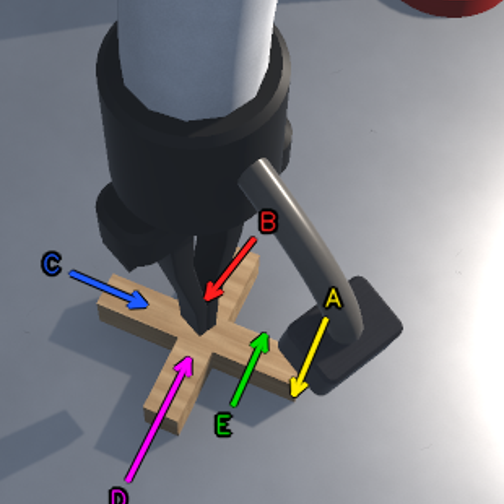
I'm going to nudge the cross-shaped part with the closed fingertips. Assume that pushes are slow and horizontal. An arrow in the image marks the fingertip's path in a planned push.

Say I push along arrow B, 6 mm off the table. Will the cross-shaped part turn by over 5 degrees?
Yes.
